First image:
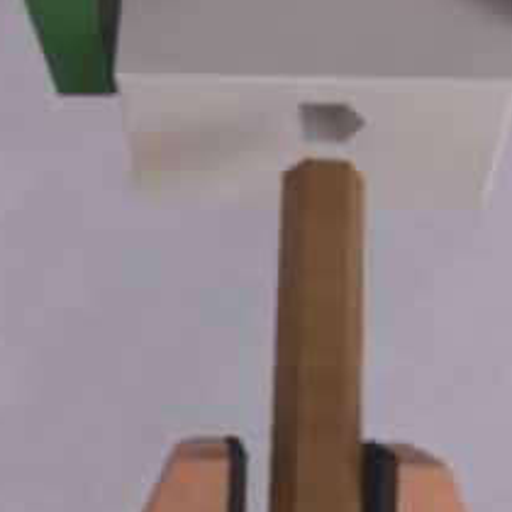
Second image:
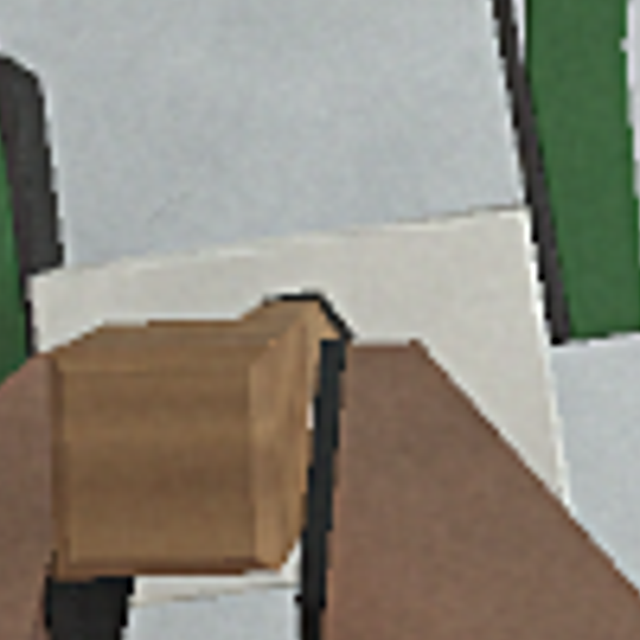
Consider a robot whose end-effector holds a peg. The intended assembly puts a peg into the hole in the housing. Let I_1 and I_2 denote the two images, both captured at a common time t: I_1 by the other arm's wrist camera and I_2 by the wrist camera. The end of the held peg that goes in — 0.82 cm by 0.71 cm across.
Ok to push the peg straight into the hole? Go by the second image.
Not yet. Turn the peg 6 degrees counterclockwise, as seen from its tail end. Then slide it straight in.
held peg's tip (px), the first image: [323, 176]
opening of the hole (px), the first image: [323, 123]
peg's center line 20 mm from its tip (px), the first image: [318, 367]
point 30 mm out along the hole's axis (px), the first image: [323, 407]
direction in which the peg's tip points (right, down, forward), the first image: [0.03, -0.83, 0.56]
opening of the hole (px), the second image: [298, 343]
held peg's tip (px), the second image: [290, 349]
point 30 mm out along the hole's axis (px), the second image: [257, 387]
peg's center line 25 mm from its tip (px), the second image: [247, 387]
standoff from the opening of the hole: 6.2 mm
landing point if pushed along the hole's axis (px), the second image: [298, 341]
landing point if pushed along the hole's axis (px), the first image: [323, 122]
